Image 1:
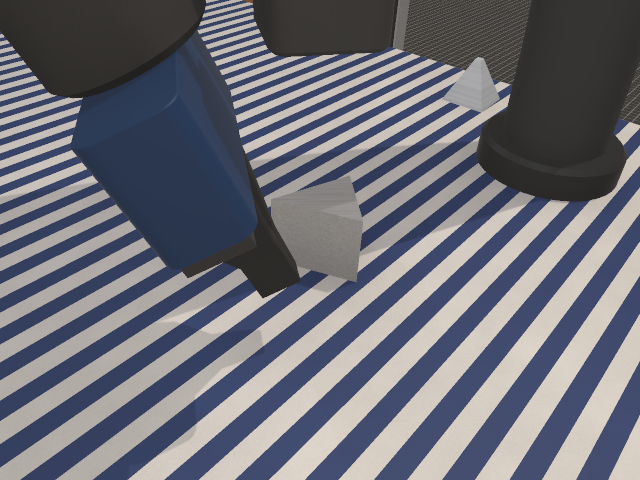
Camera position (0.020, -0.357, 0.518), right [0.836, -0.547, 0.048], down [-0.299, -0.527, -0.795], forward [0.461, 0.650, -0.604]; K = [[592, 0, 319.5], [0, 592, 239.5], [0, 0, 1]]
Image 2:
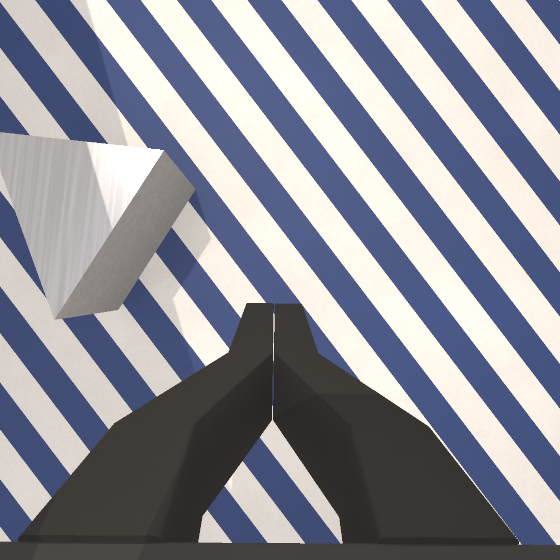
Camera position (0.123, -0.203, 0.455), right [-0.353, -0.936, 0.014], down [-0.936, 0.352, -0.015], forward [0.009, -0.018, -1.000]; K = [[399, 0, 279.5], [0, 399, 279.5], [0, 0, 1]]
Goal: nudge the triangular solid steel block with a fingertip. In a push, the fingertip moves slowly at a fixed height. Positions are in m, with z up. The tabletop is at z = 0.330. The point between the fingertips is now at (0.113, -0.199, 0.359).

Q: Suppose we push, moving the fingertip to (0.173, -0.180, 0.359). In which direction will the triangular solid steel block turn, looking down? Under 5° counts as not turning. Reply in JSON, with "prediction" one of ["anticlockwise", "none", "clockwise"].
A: {"prediction": "anticlockwise"}

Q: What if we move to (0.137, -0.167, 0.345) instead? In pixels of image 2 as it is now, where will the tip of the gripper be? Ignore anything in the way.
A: (131, 286)
